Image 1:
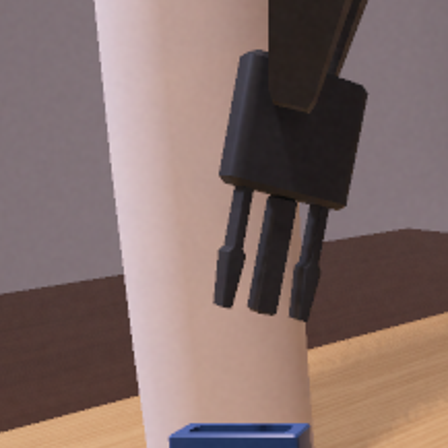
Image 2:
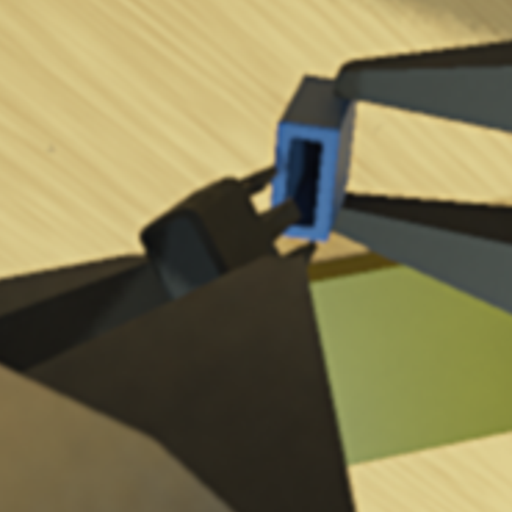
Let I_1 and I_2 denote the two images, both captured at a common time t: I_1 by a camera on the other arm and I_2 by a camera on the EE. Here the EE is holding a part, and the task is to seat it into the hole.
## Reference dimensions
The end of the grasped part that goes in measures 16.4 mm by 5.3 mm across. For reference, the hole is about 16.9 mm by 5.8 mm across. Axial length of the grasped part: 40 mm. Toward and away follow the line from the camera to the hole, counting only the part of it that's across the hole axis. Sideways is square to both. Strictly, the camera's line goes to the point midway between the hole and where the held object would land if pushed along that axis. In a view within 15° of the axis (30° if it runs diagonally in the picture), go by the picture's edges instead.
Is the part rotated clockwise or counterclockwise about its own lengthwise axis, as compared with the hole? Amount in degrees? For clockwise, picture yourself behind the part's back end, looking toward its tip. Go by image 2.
Counterclockwise, 35°
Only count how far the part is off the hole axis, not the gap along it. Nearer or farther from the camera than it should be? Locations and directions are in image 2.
nearer
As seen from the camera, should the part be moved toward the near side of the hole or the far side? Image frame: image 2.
far
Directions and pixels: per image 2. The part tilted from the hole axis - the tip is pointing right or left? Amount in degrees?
Right, 7°
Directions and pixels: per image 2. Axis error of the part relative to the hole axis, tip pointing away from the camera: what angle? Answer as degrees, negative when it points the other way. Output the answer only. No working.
11
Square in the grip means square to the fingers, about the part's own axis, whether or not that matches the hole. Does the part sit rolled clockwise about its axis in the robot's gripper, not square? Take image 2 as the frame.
No
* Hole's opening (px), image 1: (241, 428)
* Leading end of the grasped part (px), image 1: (261, 313)
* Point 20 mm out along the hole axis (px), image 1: (235, 312)
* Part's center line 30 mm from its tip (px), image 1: (294, 134)
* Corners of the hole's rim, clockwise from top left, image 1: (186, 432), (197, 425), (294, 425), (286, 432)
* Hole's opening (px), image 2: (302, 183)
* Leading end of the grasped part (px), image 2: (281, 213)
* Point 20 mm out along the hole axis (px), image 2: (278, 238)
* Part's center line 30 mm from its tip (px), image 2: (225, 267)
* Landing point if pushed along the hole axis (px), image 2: (305, 160)
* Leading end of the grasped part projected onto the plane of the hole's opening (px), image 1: (266, 428)
